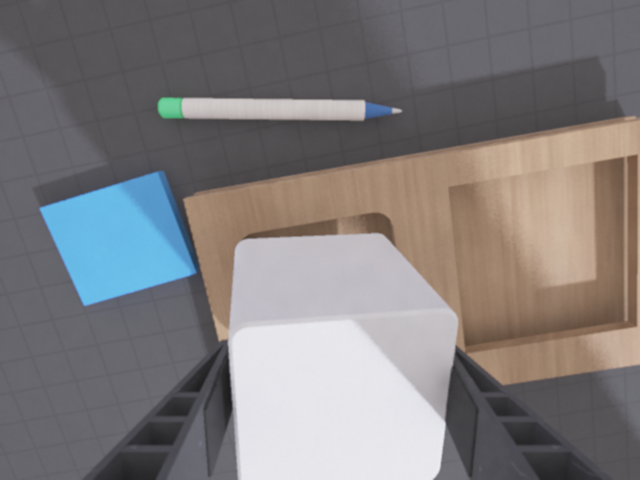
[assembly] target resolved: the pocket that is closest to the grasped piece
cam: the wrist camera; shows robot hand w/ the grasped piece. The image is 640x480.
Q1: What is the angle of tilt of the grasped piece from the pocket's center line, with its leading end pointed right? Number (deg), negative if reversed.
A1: -9
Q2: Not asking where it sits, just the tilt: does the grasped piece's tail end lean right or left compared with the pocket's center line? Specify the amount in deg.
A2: 9 degrees right
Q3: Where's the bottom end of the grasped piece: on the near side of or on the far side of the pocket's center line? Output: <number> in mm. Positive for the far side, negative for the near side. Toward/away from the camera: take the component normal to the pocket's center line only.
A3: -0.2
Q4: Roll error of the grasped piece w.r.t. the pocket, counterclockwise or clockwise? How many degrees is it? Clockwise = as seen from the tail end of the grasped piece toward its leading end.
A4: 10 degrees clockwise
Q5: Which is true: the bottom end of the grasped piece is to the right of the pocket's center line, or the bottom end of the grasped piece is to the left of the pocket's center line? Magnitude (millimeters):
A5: 5.0 mm left
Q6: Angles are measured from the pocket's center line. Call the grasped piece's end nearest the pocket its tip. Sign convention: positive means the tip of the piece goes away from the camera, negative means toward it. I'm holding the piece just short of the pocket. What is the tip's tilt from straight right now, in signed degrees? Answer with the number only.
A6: -5
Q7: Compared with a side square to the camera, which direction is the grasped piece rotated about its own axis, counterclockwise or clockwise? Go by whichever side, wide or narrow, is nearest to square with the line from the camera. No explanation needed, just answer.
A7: Clockwise
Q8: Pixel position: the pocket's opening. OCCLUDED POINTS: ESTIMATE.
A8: [325, 295]
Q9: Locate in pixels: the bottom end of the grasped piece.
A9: [313, 304]
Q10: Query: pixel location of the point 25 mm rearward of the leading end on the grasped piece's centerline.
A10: [323, 340]
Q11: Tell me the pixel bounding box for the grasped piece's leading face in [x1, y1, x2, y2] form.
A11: [237, 234, 385, 371]
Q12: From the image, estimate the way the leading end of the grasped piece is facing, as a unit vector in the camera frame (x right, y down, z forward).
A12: [-0.16, -0.33, 0.93]
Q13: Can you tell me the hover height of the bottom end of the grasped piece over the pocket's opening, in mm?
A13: 9.9
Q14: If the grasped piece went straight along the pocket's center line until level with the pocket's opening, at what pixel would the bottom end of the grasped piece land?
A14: [313, 295]
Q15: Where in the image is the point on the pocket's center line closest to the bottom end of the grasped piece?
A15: [326, 305]
